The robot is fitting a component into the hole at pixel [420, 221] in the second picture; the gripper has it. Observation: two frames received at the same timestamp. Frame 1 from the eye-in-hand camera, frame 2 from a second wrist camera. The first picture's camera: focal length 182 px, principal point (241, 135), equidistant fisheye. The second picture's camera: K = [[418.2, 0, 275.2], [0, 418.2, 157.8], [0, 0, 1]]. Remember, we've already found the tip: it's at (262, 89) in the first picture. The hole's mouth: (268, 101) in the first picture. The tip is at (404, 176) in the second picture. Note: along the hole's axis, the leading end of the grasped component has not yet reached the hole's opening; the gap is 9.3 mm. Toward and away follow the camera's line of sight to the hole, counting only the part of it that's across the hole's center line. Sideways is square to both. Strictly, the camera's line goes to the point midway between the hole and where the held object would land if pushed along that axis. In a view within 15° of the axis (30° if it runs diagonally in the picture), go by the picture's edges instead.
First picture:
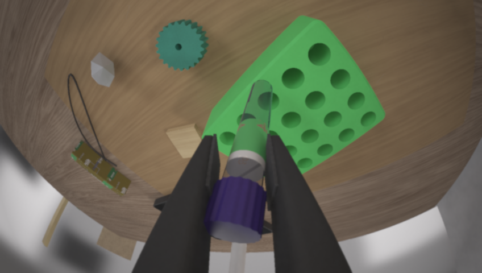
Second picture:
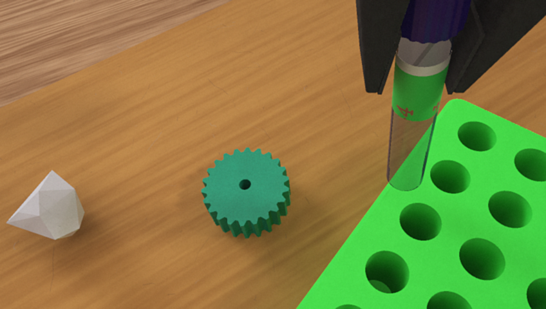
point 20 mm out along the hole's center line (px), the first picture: (269, 118)
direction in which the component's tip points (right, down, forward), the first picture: [0.18, -0.63, 0.76]
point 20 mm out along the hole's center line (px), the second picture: (433, 196)
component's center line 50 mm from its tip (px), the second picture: (418, 83)
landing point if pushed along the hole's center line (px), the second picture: (400, 188)
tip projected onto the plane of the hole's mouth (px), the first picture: (262, 82)
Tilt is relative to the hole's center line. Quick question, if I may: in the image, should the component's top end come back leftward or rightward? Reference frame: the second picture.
It should come back 5° rightward.
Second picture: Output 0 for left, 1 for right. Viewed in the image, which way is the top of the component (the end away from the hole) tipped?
0
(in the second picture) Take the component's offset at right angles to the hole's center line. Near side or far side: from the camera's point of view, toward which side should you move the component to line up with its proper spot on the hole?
Near side
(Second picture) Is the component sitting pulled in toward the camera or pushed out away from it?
Pushed out away from the camera, 9.4 mm.
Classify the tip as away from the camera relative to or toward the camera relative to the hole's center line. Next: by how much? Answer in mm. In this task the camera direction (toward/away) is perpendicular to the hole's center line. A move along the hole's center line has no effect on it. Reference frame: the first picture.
toward, 14.2 mm
